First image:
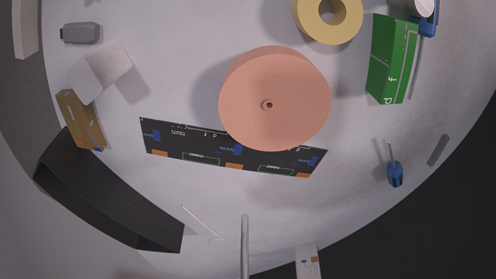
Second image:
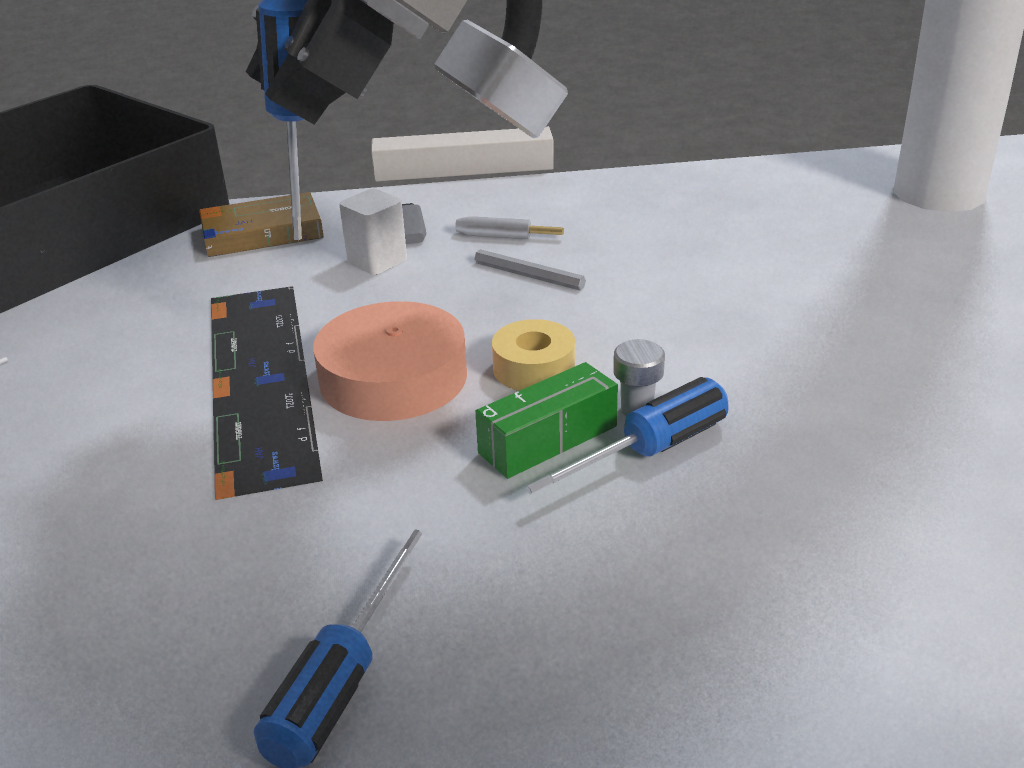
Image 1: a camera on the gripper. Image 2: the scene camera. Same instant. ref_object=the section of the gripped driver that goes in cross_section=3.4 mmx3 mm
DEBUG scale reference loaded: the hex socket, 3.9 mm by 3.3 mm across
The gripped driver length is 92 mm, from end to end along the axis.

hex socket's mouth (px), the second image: (394, 329)
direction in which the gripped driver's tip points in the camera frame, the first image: [0.00, -0.59, 0.81]

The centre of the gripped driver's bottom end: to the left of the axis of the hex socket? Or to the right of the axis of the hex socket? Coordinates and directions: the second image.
left
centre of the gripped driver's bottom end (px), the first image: (244, 215)
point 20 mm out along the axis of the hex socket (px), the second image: (389, 287)
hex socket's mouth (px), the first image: (269, 105)
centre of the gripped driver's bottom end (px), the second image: (297, 238)
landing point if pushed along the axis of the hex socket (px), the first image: (245, 148)
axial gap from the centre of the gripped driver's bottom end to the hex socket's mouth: 44.7 mm
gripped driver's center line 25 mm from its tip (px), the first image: (244, 266)
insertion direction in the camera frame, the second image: [0.04, 0.82, 0.57]
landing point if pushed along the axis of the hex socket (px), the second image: (313, 335)

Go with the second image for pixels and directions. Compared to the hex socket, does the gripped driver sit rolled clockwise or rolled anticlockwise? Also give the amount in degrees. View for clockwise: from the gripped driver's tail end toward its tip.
Unclear from this view: somewhere between 30° clockwise and 7° anticlockwise. A closer look or another angle would help.
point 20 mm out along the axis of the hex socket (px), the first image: (273, 129)
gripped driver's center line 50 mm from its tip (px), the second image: (290, 113)

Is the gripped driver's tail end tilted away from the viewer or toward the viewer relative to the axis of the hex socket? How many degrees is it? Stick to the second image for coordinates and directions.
away, 1°

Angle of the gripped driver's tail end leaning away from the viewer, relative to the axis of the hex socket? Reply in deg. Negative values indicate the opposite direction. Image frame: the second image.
1

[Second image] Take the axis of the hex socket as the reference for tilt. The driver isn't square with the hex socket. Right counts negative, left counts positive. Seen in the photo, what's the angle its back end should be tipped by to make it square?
5°

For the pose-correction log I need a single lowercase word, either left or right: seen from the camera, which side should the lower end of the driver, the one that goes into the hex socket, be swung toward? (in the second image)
right
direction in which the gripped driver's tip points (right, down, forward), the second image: [-0.05, 0.84, 0.53]
